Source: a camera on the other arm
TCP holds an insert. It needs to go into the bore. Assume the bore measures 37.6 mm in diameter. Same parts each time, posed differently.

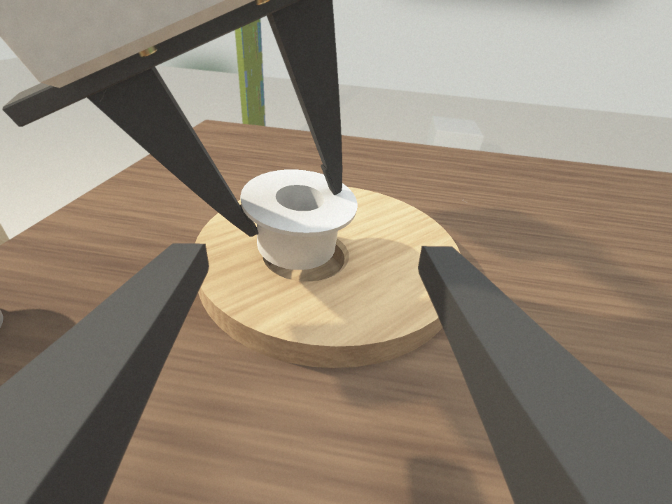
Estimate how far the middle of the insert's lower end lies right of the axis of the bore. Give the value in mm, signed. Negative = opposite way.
-4.7

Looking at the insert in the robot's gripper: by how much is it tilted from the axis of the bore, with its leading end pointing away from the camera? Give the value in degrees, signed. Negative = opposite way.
4.2
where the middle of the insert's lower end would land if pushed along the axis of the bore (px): (296, 250)
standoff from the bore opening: 4.2 mm

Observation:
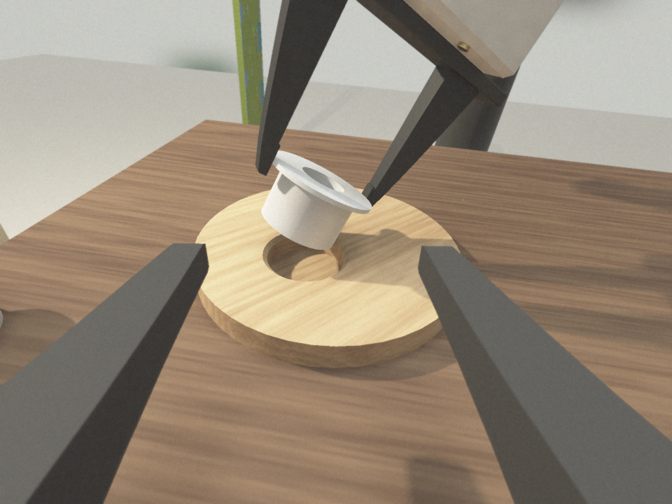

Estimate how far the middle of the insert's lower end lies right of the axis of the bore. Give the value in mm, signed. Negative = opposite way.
-4.1

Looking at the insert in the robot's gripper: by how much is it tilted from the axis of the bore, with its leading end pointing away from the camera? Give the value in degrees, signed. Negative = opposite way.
-9.9
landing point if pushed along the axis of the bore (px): (297, 246)
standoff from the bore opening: 11.9 mm

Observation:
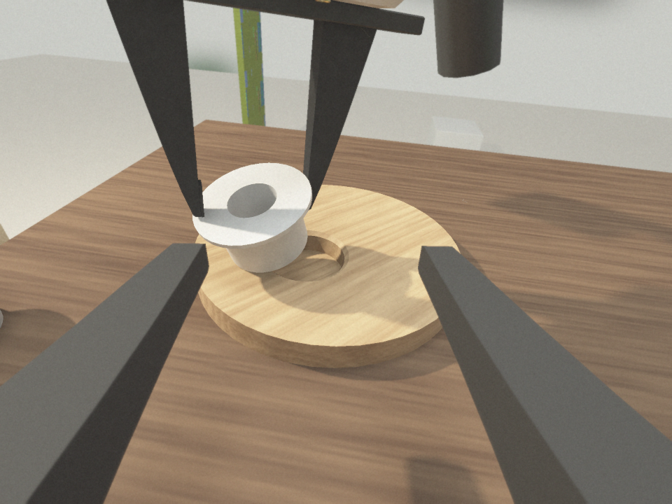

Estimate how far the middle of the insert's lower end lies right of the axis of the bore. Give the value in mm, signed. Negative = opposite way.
-17.7

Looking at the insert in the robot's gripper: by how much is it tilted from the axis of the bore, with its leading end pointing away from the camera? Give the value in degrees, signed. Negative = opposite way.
12.7
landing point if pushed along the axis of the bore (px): (269, 251)
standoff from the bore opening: 6.2 mm

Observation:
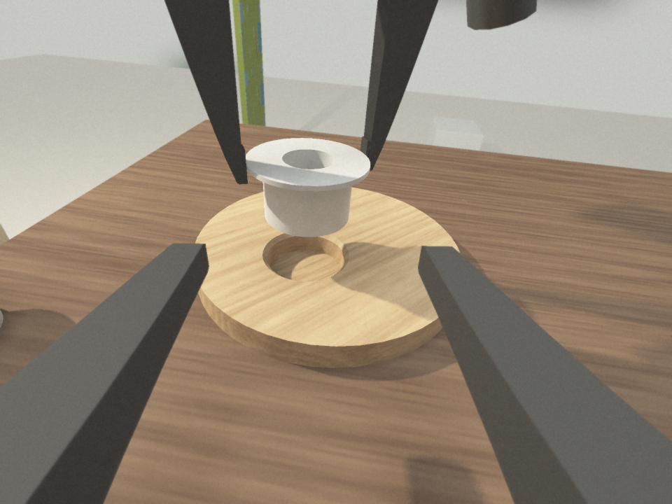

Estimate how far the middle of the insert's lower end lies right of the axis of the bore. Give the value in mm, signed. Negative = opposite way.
0.0

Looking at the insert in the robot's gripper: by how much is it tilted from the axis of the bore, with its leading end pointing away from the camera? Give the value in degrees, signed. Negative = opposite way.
0.0
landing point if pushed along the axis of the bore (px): (306, 253)
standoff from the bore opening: 21.9 mm

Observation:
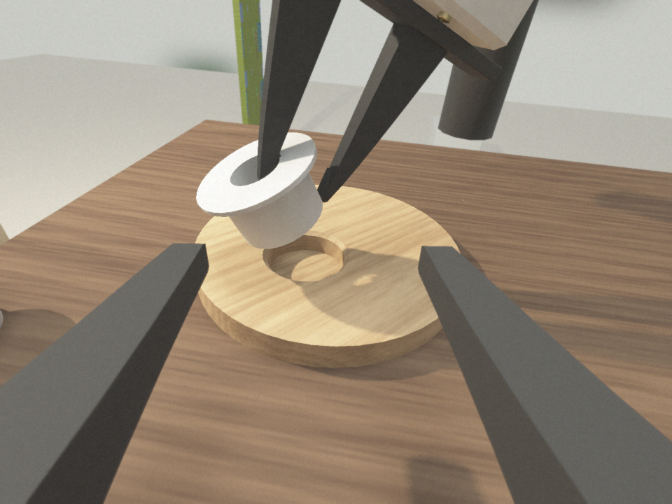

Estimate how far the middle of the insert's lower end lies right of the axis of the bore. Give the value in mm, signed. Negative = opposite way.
-10.7

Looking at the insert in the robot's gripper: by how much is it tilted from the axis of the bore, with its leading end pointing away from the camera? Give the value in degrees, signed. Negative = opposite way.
6.9
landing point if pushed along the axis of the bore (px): (283, 257)
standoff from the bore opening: 22.1 mm

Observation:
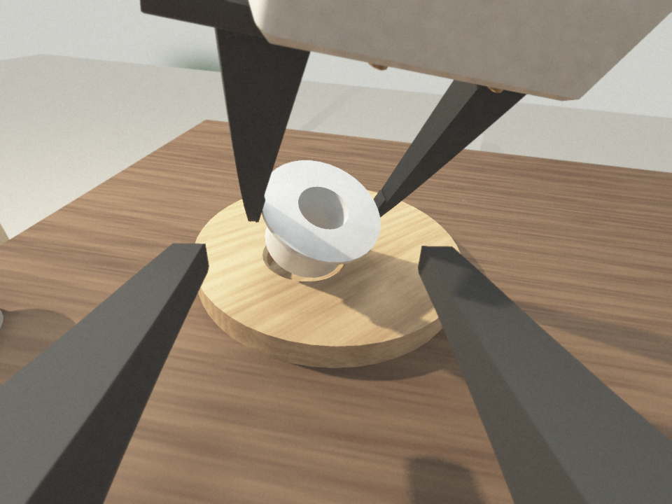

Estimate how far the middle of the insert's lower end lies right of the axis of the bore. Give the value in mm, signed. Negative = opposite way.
-0.4

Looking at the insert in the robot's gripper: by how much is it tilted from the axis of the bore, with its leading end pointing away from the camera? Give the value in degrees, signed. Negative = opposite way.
21.7
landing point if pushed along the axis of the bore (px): (305, 258)
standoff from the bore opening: 9.8 mm

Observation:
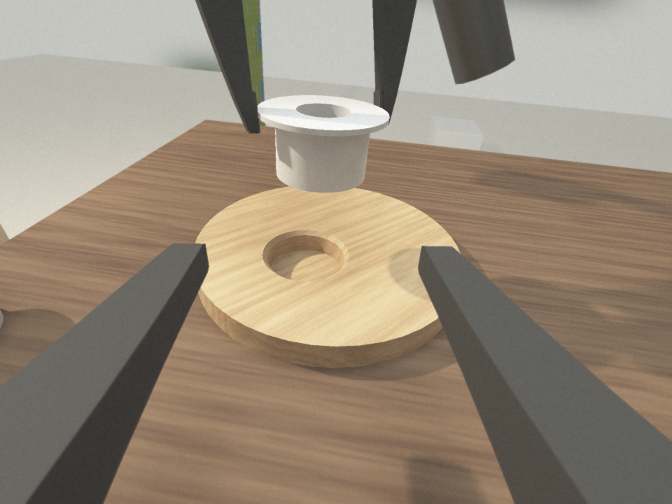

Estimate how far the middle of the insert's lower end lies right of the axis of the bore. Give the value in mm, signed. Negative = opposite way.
5.3

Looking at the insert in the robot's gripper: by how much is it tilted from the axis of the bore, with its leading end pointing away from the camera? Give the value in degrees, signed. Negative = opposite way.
-0.7
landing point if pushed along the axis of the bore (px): (317, 250)
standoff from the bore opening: 40.3 mm

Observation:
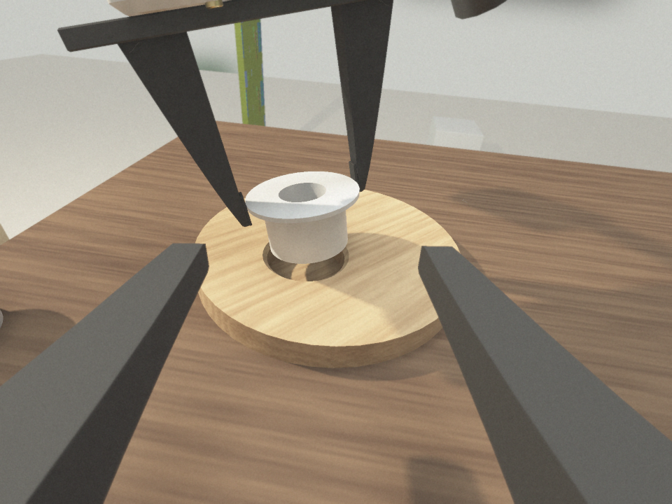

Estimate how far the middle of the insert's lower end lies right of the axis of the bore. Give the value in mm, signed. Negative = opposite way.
1.2

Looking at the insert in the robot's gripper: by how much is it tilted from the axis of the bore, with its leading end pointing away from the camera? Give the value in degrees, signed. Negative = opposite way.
-3.4
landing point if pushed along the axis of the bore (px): (308, 250)
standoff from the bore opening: 5.1 mm
